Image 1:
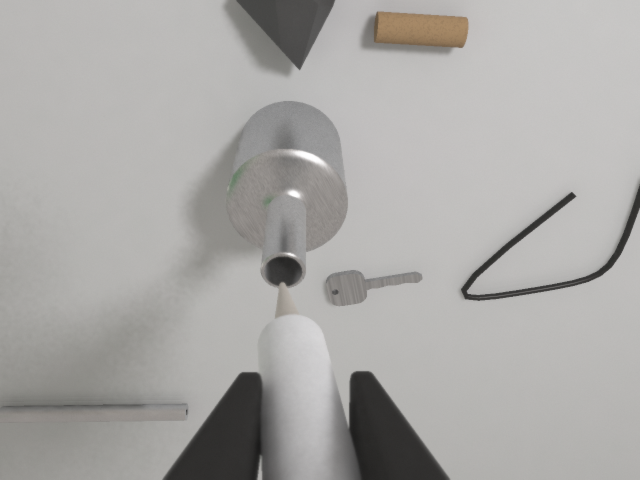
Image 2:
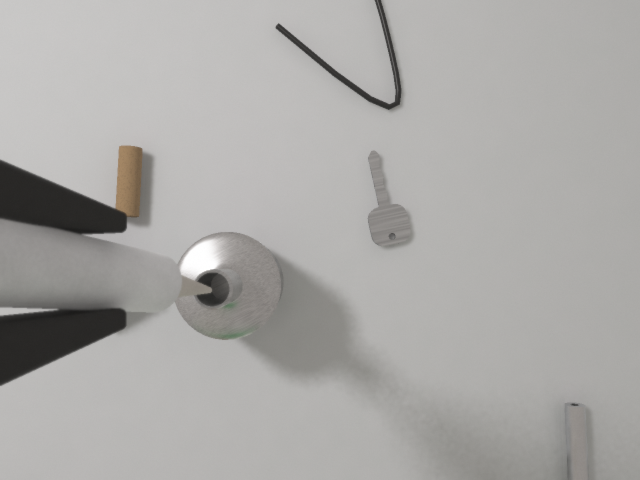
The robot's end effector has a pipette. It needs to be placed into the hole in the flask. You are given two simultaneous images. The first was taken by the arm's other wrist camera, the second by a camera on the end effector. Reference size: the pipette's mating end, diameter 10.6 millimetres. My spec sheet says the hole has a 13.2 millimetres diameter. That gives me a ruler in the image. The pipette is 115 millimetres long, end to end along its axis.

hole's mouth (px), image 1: (283, 271)
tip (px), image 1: (282, 285)
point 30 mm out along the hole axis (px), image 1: (279, 332)
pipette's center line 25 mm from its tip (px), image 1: (287, 319)
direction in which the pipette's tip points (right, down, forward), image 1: [-0.13, -0.31, 0.94]
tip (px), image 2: (209, 290)
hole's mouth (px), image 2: (212, 289)
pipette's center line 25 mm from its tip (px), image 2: (178, 285)
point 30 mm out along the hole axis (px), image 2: (198, 292)
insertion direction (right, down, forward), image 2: [-0.05, 0.06, 1.00]
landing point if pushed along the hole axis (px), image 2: (212, 289)
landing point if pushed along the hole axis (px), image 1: (283, 271)
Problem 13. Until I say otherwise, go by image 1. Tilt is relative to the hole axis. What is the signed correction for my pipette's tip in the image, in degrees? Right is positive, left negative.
4.7°
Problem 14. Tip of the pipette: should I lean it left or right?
Right.
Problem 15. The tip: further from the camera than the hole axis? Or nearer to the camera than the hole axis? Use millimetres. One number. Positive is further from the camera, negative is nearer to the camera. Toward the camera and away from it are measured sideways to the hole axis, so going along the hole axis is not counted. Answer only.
0
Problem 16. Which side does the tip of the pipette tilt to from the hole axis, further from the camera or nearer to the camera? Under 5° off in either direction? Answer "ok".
further
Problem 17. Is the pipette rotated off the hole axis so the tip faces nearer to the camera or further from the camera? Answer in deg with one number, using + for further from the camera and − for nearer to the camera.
15.6
